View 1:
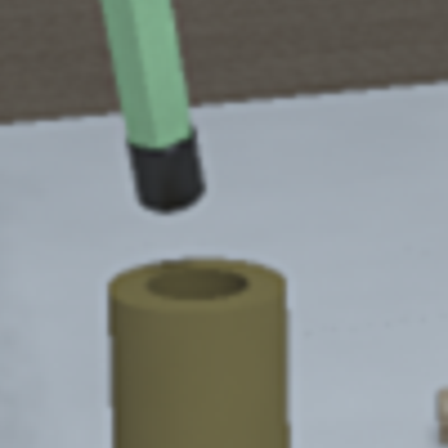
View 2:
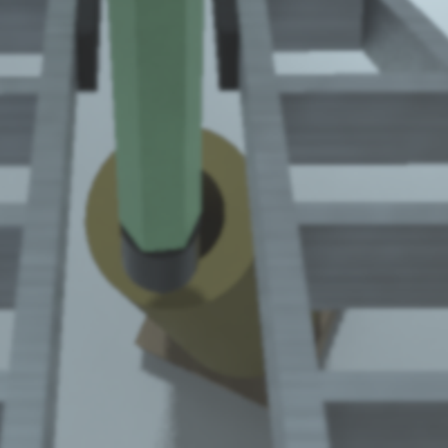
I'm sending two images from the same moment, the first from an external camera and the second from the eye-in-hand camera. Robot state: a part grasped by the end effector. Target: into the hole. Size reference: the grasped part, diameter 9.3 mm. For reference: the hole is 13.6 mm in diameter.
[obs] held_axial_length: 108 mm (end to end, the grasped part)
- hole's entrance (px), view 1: (197, 284)
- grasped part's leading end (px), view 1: (172, 199)
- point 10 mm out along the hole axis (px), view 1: (195, 210)
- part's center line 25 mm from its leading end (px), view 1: (142, 36)
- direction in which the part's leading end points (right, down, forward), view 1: [0.13, 0.85, 0.52]
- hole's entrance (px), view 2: (173, 213)
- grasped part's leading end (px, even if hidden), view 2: (160, 259)
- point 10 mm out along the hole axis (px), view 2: (155, 192)
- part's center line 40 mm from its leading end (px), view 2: (157, 77)
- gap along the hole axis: 9.5 mm
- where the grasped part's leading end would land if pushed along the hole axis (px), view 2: (177, 277)
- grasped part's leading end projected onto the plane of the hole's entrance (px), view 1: (174, 268)
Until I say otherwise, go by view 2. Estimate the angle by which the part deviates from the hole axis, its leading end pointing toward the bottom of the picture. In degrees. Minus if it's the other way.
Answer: 13
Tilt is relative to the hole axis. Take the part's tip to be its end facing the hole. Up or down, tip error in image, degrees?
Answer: Down 13°
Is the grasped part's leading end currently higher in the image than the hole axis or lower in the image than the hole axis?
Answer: lower
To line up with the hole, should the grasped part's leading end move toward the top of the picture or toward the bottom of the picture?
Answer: up
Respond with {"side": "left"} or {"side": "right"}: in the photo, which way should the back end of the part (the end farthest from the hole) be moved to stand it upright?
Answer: {"side": "left"}
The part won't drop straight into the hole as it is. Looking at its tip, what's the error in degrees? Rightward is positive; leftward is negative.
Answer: -12°
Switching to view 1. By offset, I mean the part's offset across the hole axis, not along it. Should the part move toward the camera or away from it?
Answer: toward
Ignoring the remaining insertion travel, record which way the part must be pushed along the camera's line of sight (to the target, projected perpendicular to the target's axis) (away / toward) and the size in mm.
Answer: Toward, 7.3 mm
